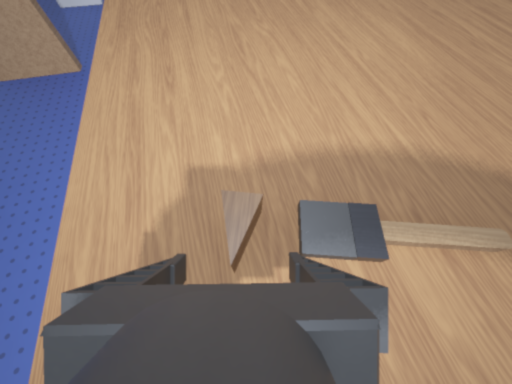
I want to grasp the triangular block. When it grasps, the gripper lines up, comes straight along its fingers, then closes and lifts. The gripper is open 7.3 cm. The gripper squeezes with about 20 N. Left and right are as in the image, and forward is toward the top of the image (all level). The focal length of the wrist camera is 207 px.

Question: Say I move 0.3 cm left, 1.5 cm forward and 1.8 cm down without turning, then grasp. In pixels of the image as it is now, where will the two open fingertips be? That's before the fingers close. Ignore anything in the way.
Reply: [192, 251] and [280, 250]

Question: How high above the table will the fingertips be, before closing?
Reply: 1.2 cm

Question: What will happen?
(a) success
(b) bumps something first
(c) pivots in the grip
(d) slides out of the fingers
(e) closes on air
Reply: a

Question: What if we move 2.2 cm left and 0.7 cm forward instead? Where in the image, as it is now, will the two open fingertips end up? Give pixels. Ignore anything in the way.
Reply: [157, 256] and [257, 255]
